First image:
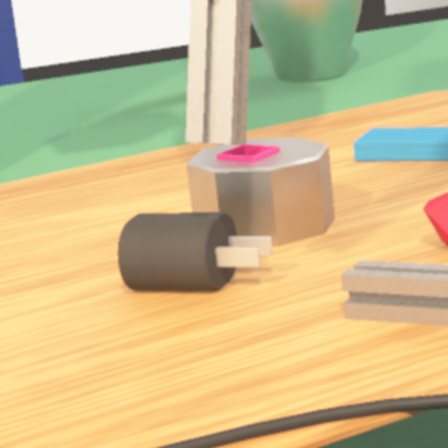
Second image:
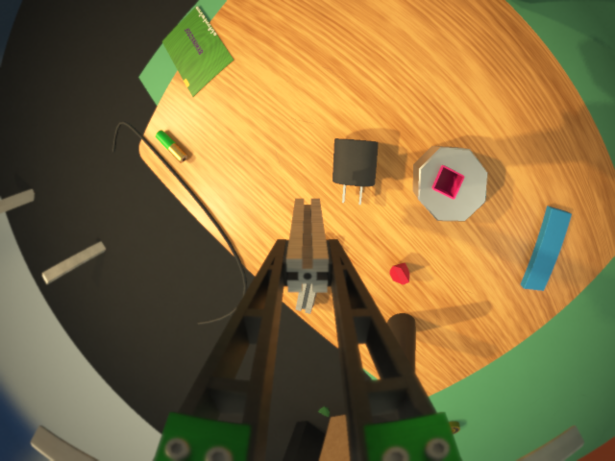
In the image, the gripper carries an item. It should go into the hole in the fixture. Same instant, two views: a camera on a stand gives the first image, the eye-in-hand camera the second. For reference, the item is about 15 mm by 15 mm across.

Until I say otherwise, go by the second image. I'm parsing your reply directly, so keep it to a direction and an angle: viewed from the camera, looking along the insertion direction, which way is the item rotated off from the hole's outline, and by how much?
counterclockwise 18°

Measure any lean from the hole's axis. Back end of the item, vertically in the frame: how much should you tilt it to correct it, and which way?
4°, up

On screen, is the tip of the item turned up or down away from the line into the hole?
up

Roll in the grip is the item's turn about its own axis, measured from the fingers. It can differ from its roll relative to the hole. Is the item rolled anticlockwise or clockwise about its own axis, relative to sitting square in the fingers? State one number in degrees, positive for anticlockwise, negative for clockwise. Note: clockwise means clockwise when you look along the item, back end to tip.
0

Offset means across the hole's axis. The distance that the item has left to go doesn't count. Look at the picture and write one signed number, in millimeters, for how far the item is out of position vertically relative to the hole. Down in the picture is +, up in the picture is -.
+20.2 mm
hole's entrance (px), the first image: (248, 150)
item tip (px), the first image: (216, 143)
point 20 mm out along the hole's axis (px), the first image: (242, 98)
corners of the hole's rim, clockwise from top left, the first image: (219, 154), (243, 144), (276, 146), (252, 156)
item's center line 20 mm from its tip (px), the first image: (218, 80)
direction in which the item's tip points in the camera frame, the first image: [-0.05, 0.99, 0.11]
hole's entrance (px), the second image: (448, 182)
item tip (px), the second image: (307, 209)
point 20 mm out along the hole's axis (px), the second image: (457, 188)
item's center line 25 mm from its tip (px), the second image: (307, 225)
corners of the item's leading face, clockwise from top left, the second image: (295, 198), (319, 198), (319, 220), (295, 220)
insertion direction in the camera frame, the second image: [0.25, -0.34, 0.91]
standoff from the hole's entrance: 23.5 mm
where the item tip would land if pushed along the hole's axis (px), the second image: (315, 200)
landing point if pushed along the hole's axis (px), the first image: (223, 214)

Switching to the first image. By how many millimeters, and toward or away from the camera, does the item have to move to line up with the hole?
92.1 mm away from the camera.

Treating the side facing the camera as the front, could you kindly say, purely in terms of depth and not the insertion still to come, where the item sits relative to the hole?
In front of it
